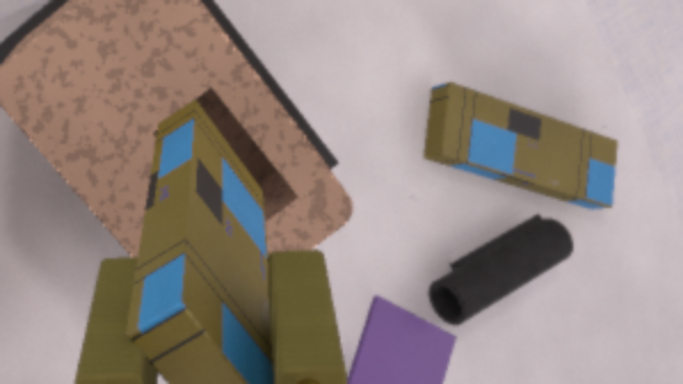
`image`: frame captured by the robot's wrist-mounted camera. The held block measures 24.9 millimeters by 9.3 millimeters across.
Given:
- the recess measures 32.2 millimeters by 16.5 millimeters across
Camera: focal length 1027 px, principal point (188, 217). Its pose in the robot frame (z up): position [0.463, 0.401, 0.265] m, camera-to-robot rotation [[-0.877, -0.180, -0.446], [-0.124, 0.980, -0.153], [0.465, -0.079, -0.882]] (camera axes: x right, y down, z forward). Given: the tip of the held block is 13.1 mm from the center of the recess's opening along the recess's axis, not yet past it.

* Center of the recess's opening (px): (226, 165)
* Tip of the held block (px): (211, 156)
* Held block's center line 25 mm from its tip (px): (210, 208)
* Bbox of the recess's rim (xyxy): [152, 86, 298, 241]
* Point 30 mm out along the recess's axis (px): (239, 203)
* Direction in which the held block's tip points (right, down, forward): [0.03, -0.44, 0.90]
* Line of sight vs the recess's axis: 15°
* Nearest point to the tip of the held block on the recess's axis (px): (231, 181)
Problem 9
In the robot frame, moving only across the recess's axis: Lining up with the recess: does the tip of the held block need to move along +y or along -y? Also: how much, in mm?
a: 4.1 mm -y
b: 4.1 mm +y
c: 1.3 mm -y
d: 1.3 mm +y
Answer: b
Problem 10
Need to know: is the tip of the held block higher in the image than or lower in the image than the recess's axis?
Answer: Higher
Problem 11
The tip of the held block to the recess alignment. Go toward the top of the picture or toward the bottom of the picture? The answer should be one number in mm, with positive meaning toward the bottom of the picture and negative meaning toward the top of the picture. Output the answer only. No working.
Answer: 5.3
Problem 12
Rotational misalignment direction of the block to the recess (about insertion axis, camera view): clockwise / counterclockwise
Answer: clockwise
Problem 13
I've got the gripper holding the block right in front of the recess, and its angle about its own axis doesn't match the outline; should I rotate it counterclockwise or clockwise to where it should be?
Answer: Rotate it 3° counterclockwise.
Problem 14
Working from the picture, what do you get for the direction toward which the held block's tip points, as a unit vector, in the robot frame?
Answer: [-0.35, -0.57, -0.74]
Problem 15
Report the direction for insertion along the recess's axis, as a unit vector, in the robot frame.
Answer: [-0.33, -0.43, -0.84]
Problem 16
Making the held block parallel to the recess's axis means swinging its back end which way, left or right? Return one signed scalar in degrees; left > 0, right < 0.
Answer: -4
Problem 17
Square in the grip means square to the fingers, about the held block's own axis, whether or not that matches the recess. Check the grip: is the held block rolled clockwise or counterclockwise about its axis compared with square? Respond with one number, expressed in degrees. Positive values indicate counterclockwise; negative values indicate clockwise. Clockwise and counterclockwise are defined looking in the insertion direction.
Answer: 32
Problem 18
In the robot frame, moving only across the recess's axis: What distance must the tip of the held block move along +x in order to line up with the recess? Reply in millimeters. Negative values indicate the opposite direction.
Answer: -5.5
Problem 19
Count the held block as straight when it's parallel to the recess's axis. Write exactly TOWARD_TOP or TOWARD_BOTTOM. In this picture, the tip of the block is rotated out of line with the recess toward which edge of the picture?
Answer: TOWARD_TOP
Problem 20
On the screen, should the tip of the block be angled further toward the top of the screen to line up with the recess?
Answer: No
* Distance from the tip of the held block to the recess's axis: 6.8 mm
